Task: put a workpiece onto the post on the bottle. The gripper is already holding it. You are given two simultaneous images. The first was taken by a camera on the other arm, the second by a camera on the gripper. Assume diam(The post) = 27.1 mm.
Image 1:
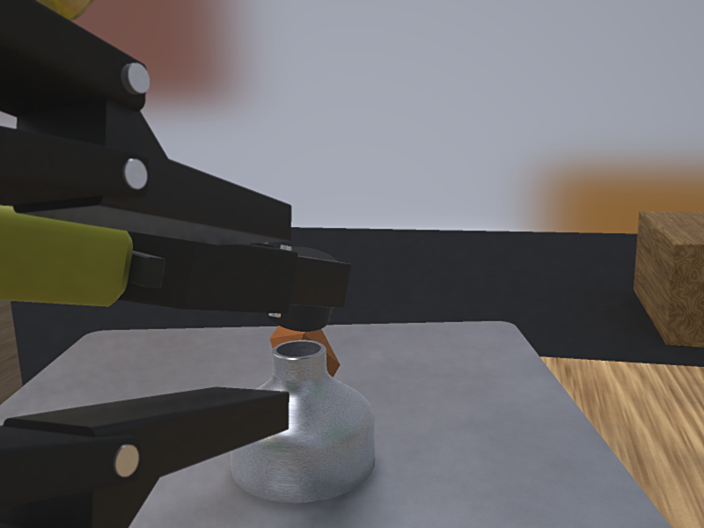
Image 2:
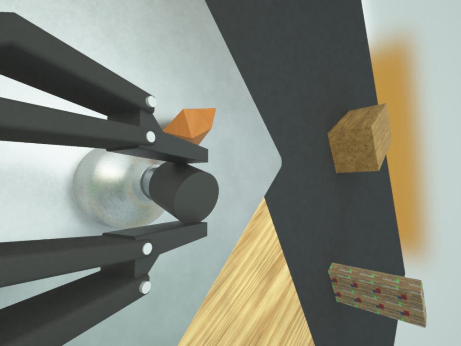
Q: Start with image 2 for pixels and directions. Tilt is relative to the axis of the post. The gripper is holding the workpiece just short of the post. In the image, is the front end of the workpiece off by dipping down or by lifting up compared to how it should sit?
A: up
